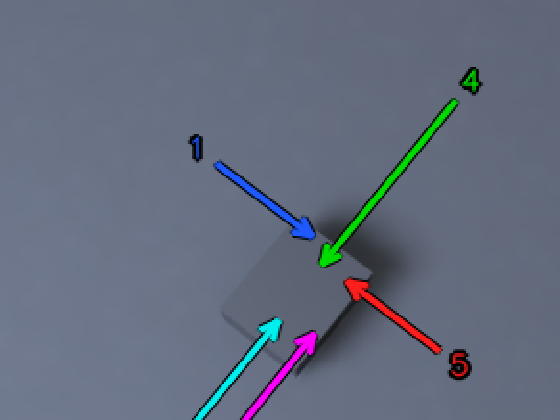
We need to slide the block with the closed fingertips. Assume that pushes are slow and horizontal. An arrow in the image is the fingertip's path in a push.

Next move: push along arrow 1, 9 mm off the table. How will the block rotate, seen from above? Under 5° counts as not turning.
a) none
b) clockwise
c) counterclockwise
b
